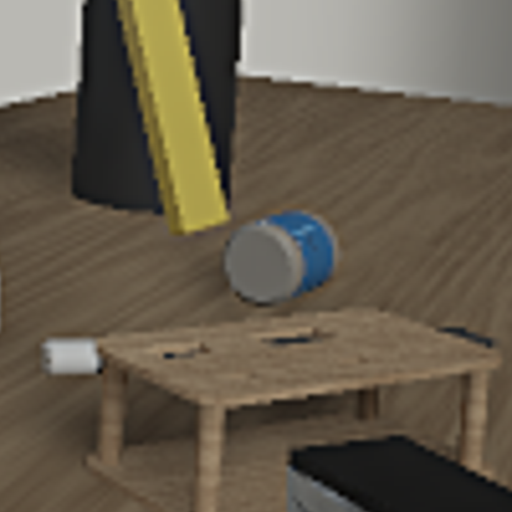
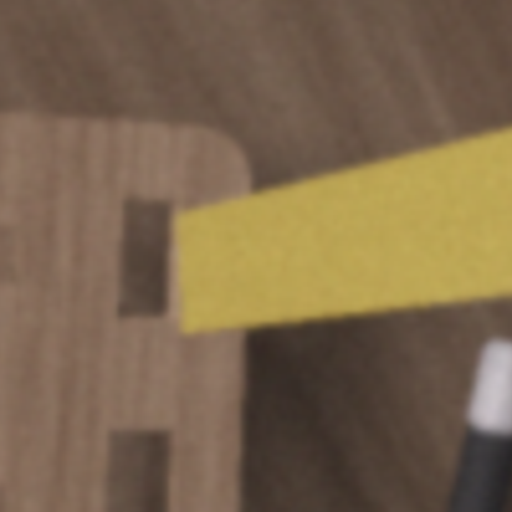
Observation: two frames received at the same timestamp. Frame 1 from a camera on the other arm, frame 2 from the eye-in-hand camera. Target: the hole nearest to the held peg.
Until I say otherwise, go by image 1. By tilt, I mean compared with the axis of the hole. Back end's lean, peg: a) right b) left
b
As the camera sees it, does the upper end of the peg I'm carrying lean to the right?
No
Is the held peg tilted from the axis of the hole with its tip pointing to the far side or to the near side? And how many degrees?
Near side, 6°
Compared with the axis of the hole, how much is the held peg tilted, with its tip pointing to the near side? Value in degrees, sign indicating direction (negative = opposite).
6
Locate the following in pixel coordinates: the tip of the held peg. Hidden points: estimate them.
(199, 228)
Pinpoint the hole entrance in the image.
(183, 349)
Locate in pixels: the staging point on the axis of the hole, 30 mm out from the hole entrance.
(193, 206)
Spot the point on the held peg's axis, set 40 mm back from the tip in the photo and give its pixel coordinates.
(156, 39)
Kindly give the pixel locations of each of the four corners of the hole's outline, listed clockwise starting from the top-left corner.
(146, 348), (199, 342), (218, 350), (166, 357)
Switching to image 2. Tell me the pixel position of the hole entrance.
(149, 260)
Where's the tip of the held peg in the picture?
(195, 273)
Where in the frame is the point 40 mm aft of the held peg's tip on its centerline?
(460, 225)
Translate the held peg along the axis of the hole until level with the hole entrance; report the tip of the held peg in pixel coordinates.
(135, 263)
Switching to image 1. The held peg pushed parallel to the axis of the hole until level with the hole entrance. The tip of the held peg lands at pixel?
(190, 351)
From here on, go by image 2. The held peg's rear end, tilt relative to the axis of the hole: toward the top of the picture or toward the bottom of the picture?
Up
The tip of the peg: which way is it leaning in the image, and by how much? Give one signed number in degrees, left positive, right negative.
16°
